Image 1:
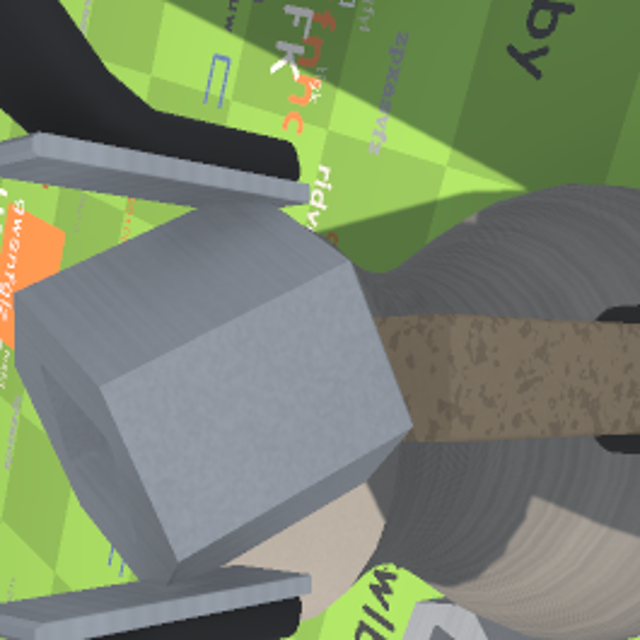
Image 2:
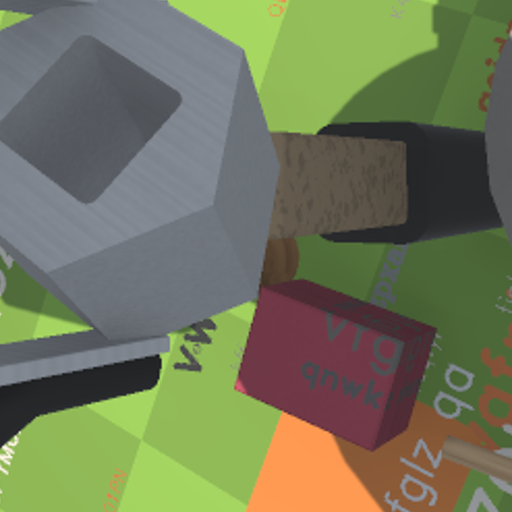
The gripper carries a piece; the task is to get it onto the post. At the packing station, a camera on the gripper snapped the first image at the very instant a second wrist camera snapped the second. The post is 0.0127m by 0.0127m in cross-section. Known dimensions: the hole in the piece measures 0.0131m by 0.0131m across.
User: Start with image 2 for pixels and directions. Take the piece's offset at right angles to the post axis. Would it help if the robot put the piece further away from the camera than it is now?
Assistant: No
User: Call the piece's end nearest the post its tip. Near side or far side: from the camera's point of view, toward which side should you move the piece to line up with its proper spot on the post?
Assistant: Near side
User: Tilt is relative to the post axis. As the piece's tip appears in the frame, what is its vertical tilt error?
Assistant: Tip tilted down
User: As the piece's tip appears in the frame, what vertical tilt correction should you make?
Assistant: Tip tilted up
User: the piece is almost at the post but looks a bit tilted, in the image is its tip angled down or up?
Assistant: its tip is angled down.
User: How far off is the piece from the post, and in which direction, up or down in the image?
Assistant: 3.6 mm down
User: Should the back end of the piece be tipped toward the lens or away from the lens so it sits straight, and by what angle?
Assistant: Away from the lens, 18°
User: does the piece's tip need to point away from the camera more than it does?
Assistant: no
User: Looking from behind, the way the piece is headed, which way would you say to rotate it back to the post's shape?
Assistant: Counterclockwise.
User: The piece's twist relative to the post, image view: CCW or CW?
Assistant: CW
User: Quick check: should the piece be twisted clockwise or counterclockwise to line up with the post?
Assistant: counterclockwise
